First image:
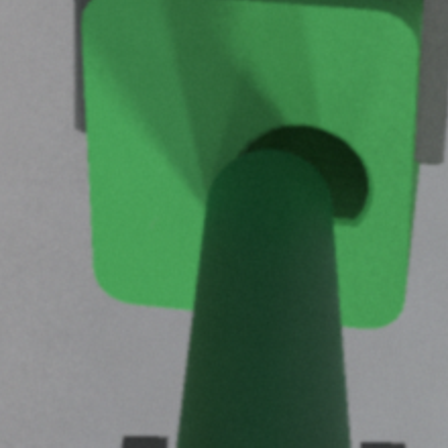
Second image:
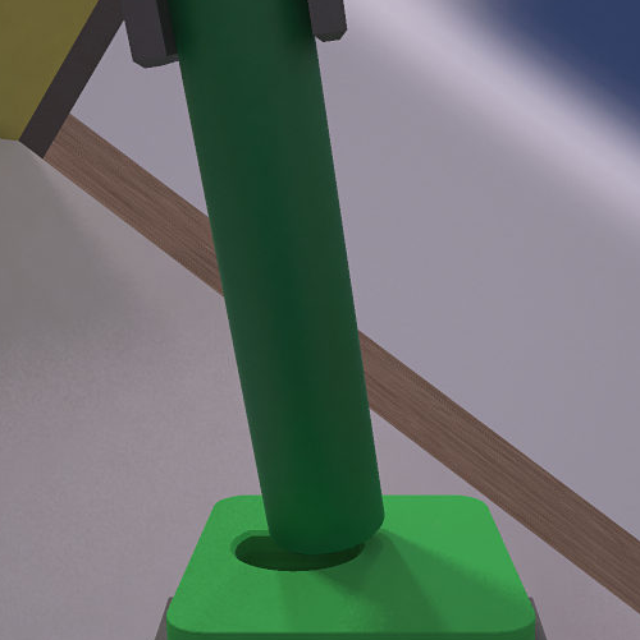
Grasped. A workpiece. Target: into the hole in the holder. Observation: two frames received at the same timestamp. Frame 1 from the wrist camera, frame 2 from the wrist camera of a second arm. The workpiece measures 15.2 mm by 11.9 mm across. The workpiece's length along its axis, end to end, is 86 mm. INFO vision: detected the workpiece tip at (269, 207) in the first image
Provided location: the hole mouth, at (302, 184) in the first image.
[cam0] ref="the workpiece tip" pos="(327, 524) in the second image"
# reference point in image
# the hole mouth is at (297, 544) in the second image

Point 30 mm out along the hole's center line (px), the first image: (263, 349)
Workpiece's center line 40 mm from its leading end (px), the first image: (265, 383)
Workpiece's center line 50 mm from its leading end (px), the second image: (262, 140)
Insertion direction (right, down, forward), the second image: [0.00, 0.99, 0.13]
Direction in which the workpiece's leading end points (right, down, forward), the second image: [0.14, 0.94, 0.31]
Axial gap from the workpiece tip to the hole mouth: 1.8 mm
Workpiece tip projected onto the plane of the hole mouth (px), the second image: (327, 538)
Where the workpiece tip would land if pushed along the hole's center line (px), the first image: (271, 198)

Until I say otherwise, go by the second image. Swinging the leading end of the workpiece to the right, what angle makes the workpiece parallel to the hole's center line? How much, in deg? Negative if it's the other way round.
-8

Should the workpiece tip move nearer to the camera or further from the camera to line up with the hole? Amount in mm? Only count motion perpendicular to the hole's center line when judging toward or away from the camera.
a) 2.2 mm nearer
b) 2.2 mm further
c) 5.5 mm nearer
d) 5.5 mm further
a

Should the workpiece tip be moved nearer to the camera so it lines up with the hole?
Yes

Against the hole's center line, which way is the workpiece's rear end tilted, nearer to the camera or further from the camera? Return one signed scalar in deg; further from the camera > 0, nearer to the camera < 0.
-11

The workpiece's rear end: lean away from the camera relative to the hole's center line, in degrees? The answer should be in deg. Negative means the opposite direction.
-11

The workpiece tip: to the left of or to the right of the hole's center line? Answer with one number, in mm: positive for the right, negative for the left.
+3.8
